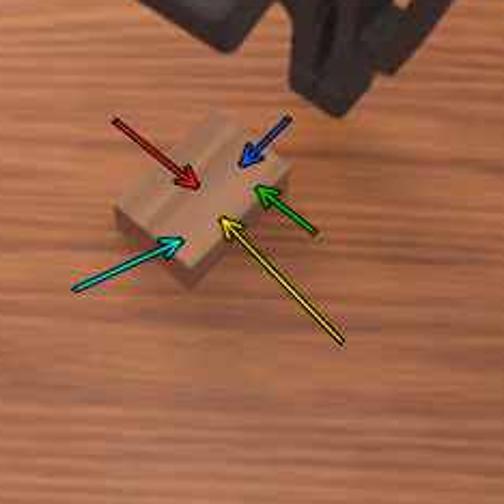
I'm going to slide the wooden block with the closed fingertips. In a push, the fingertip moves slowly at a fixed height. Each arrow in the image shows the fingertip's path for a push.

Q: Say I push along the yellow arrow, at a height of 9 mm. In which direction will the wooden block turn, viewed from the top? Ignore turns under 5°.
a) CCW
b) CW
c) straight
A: c
